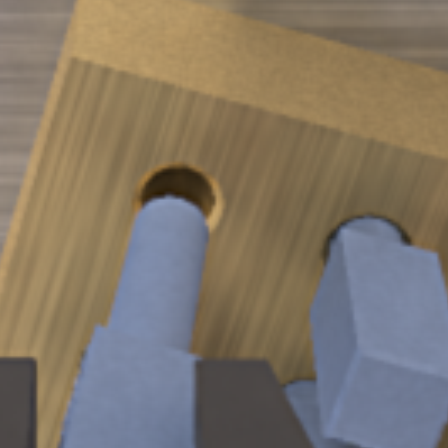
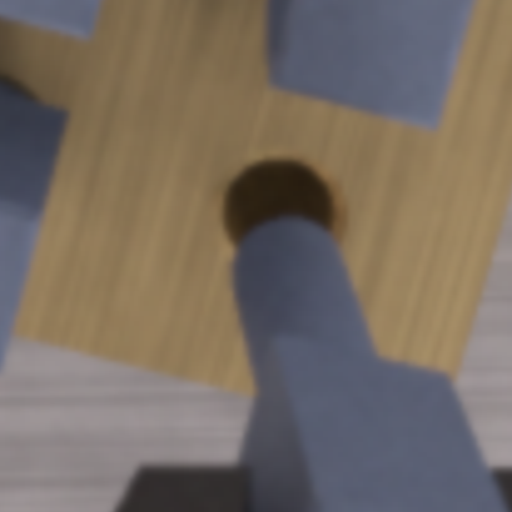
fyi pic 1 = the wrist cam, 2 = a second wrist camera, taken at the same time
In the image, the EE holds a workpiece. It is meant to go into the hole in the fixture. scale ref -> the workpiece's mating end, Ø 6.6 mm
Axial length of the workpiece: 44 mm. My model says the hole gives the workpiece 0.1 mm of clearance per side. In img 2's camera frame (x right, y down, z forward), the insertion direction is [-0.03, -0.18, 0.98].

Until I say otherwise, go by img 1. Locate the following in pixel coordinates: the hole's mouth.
(177, 203)

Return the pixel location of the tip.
(171, 231)

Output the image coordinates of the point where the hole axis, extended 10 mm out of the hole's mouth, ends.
(176, 258)

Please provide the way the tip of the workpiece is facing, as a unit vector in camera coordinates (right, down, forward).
[0.14, -0.35, 0.93]

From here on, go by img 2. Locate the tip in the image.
(287, 274)

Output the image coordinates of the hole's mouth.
(278, 216)

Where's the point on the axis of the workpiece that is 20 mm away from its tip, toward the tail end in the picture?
(326, 402)

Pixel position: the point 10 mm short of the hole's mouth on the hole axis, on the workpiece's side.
(279, 271)

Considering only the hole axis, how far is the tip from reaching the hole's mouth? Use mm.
7.3 mm

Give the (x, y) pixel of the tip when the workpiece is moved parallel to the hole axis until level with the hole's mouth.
(286, 234)

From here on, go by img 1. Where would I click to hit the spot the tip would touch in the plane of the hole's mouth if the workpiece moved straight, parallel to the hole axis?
(172, 192)

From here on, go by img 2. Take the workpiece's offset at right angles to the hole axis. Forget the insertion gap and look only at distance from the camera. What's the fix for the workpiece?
Move it toward the camera.

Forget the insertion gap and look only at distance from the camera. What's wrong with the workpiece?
Too far from the camera.

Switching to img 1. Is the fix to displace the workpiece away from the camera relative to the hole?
Yes

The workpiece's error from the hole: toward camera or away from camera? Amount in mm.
Toward camera, 1.1 mm.
